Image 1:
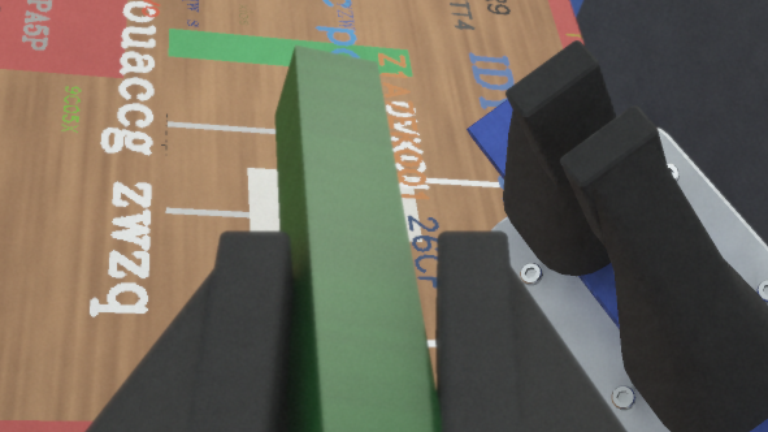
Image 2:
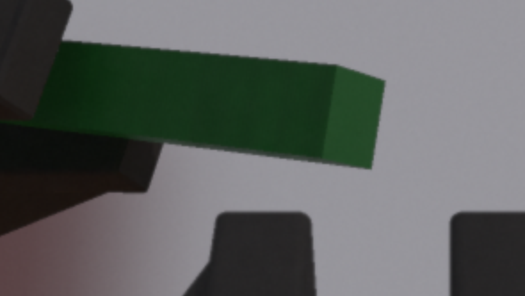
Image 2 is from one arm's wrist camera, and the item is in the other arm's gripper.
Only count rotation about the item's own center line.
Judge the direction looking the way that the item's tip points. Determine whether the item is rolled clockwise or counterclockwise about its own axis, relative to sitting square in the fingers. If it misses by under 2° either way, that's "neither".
Clockwise
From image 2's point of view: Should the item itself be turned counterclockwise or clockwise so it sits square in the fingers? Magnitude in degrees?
Clockwise, 17°
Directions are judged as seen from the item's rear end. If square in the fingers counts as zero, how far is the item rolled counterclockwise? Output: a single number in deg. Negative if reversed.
-17
